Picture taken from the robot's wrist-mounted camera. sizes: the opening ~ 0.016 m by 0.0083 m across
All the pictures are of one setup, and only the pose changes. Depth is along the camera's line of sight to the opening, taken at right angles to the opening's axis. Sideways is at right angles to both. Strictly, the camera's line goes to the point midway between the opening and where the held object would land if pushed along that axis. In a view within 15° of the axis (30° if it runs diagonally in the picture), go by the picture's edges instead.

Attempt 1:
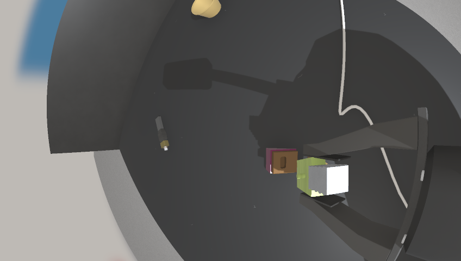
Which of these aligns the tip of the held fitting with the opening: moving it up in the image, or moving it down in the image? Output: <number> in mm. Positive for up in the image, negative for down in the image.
2.3
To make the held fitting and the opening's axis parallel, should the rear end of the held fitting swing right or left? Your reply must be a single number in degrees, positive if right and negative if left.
5
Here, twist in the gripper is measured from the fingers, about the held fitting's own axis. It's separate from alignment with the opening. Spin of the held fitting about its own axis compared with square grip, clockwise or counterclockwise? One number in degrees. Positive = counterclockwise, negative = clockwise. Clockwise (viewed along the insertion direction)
1
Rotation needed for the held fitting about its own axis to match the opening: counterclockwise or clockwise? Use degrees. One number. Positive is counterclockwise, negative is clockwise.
0
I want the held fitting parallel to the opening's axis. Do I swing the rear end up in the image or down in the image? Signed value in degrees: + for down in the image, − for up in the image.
11
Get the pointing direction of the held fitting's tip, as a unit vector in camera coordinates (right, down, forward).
[0.10, 0.19, 0.98]

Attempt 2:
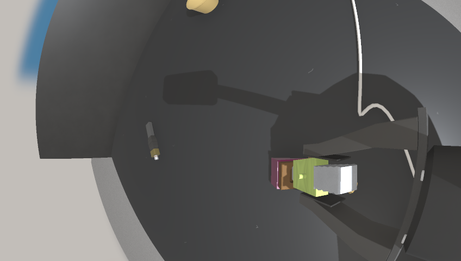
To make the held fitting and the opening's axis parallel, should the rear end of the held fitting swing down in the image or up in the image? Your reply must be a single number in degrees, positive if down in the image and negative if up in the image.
9
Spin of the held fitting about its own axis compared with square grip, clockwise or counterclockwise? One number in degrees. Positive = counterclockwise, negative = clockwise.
-1
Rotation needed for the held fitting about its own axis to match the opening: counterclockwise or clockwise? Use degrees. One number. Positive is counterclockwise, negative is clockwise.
1
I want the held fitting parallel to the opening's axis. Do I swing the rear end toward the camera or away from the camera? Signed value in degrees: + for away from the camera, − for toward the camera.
-2
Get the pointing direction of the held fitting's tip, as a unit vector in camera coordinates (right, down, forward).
[-0.09, 0.17, 0.98]

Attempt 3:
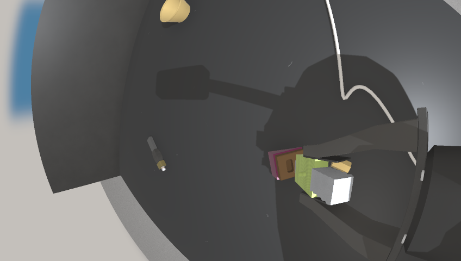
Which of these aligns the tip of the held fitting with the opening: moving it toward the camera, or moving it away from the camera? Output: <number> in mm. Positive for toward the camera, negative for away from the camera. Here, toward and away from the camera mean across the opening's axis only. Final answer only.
0.1
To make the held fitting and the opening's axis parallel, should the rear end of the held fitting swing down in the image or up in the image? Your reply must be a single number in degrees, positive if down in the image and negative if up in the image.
0
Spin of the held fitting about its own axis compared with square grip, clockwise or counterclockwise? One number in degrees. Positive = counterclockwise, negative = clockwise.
0
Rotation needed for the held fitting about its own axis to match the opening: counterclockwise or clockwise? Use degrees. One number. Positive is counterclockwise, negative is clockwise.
12
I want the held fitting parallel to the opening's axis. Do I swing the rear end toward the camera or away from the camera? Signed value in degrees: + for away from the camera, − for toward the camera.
0
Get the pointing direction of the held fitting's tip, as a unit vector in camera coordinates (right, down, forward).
[0.02, 0.00, 1.00]

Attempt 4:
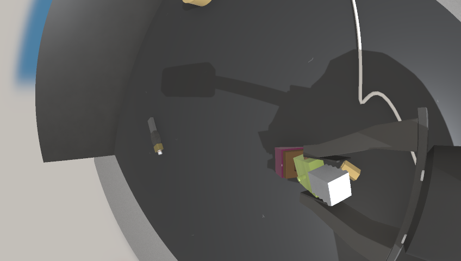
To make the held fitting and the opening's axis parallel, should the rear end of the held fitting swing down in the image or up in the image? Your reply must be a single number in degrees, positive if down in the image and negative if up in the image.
1
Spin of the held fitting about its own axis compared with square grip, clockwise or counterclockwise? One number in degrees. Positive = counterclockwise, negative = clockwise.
18
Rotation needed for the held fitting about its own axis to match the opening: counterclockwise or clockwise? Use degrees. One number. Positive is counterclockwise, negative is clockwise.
-15
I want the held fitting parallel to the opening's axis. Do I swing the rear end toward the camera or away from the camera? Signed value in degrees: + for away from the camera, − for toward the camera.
3
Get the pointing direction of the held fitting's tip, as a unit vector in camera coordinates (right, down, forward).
[0.06, 0.03, 1.00]
